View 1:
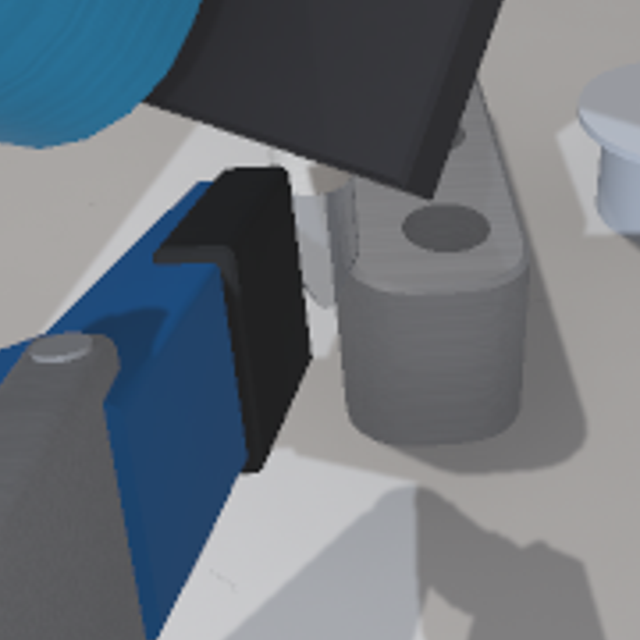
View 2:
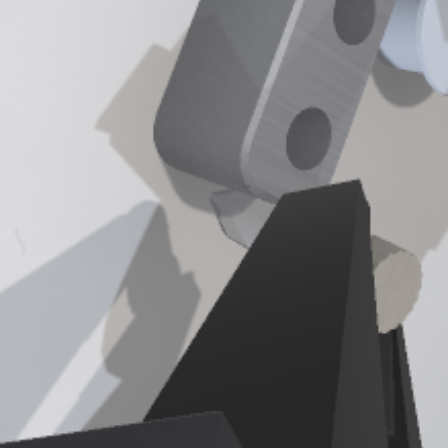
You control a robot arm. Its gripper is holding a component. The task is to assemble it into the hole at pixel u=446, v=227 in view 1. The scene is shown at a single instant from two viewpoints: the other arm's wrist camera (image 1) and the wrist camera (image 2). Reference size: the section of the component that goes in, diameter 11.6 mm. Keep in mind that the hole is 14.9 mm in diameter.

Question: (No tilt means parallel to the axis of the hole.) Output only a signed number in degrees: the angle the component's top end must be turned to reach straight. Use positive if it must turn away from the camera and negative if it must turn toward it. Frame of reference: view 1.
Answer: 5

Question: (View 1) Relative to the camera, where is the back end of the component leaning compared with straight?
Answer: Toward the camera

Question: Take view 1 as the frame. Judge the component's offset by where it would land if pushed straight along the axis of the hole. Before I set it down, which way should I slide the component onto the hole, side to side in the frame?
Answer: Right

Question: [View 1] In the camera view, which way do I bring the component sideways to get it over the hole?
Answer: To the right

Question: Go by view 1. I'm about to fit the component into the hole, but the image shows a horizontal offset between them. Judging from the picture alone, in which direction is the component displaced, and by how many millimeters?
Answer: Left, 19.4 mm.

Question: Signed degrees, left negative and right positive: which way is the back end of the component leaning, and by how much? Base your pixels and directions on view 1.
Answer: -3°

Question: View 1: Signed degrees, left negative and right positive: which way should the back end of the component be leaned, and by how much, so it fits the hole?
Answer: +3°

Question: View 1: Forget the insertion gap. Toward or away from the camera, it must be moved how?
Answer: Away from the camera
